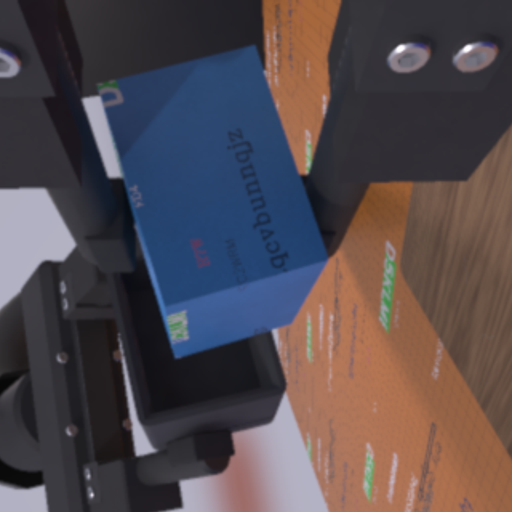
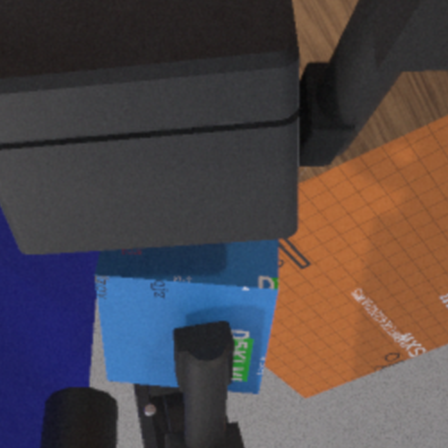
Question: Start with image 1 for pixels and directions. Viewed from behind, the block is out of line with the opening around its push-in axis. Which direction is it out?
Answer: Counterclockwise
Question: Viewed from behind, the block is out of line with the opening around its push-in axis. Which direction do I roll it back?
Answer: Clockwise
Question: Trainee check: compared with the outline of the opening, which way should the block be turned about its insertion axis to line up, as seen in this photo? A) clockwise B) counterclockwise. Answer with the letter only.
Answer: A
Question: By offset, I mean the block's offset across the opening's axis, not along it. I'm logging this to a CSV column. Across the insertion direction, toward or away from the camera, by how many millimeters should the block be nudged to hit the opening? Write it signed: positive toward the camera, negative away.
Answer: 5.3
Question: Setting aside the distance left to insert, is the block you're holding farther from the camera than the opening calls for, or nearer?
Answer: Farther
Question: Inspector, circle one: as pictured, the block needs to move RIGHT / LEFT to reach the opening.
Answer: Left
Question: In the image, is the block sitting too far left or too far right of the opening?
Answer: Right
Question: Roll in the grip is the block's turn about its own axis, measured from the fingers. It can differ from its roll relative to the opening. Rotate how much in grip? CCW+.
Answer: -15.6°
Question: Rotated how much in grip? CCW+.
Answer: +15.6°
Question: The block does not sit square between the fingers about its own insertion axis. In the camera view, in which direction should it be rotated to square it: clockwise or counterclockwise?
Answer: Clockwise
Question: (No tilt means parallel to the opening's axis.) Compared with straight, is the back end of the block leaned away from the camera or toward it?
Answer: Toward the camera
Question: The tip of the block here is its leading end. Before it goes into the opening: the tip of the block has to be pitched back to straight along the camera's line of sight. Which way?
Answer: Toward the lens
